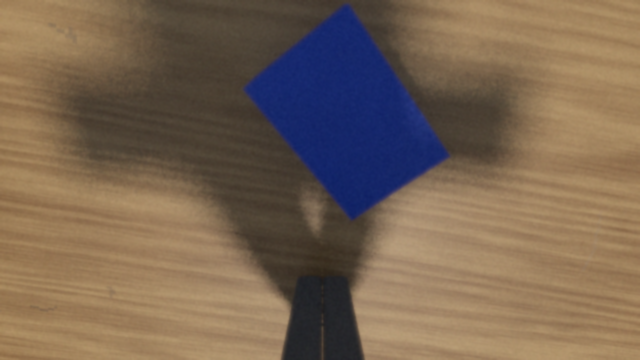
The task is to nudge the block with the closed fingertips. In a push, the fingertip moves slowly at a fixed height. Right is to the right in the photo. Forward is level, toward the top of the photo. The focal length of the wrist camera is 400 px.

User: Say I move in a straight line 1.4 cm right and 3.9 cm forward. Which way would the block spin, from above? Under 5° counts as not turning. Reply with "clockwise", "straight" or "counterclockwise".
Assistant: counterclockwise
